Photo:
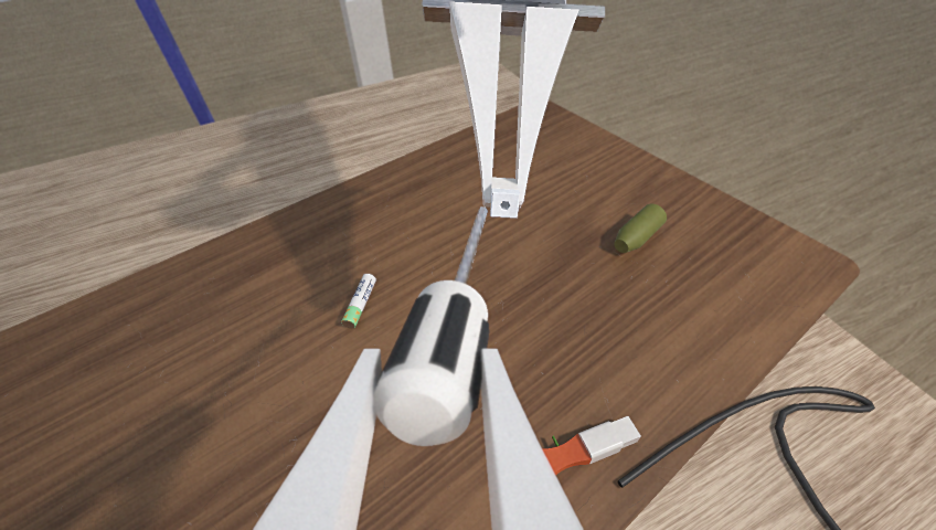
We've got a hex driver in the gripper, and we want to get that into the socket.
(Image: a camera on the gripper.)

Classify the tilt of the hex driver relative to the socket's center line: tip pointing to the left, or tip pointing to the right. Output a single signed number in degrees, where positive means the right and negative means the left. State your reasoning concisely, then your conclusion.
Tip at (483, 210)
50 mm back along its center line: (467, 260)
If it were straight, that would be at (483, 262)
The difference has a component of 16.0 px to the left
At about 3.03 px/mm, that's 16.0 / 3.03 = 5.3 mm
Its rear end leans asin(5.3 / 50) = 6° that way, so its tip points to the right
=> 6

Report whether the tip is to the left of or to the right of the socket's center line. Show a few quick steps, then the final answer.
Tip at (483, 210), socket at (504, 205)
Gap along the axis ≈ 2.6 mm
Pushed straight in, it lands at (482, 208)
Its miss has a component of 22.2 px to the left
Scale that way ≈ 2.31 px/mm
Offset = 22.2 / 2.31 = 9.6 mm
=> Left

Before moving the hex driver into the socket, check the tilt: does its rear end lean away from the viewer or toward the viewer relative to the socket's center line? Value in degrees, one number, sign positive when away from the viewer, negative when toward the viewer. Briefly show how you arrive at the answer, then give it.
Tip at (483, 210)
50 mm back along its center line: (467, 260)
If it were straight, that would be at (483, 262)
The difference has a component of 3.0 px toward the viewer
At about 2.72 px/mm, that's 3.0 / 2.72 = 1.1 mm
Its rear end leans asin(1.1 / 50) = 1° that way, so its tip points away from the viewer
=> -1

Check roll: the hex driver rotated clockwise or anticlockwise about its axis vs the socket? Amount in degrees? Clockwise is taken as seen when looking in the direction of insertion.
Hard to tell from this view: probably between 14 degrees clockwise and 16 degrees anticlockwise. I'd look again from closer, or from another side.

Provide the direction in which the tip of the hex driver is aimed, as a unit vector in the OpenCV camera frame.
[0.13, -0.44, 0.89]

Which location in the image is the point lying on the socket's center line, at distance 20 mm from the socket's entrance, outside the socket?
(507, 222)

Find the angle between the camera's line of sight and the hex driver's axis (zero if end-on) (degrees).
20 degrees
